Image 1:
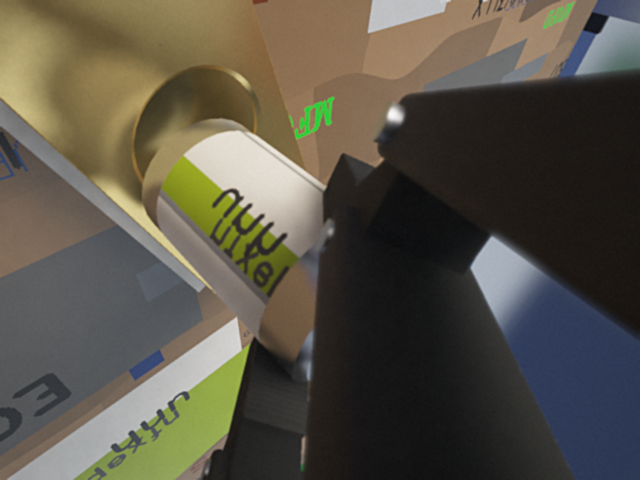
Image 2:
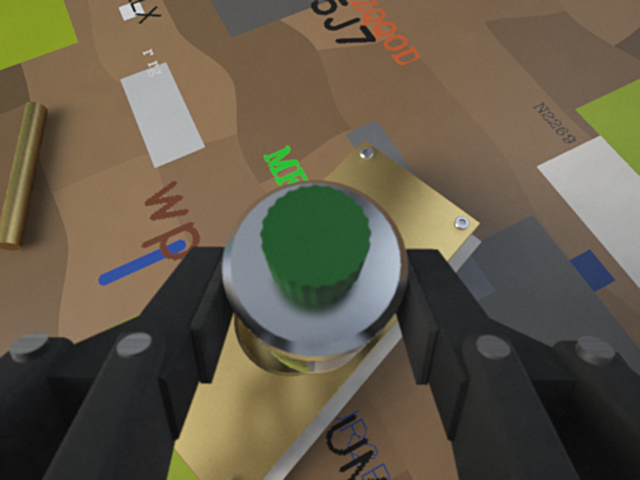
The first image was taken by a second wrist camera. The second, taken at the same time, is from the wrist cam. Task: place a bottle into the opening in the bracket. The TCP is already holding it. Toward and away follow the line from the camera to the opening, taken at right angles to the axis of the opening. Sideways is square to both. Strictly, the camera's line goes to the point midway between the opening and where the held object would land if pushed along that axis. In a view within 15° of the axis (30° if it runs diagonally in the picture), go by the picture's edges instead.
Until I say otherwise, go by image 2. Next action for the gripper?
Tilt the bottle's back end 2.5° to the left, pivoting on its leading end. Shift the bottle 8.7 mm to the left and 1.9 mm toward the top of the picture. Then slide it straight in.

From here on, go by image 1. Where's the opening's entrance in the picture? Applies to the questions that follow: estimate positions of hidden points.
[204, 141]

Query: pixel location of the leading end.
[202, 177]

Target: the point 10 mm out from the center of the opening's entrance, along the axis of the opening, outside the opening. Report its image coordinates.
[225, 156]

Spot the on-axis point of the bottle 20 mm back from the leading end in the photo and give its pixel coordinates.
[244, 215]

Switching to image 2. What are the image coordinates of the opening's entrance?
[291, 314]

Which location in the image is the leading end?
[314, 316]

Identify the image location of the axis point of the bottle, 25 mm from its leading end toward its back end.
[315, 300]

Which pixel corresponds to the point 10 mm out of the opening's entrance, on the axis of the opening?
[288, 309]

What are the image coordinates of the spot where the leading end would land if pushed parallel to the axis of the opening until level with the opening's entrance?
[315, 319]

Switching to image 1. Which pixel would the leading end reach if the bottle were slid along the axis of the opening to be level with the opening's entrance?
[191, 168]

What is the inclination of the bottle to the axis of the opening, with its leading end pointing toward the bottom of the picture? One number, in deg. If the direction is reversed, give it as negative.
-2.2

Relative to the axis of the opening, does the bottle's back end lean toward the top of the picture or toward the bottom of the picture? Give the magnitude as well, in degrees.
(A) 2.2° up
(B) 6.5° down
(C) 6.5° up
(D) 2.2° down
D
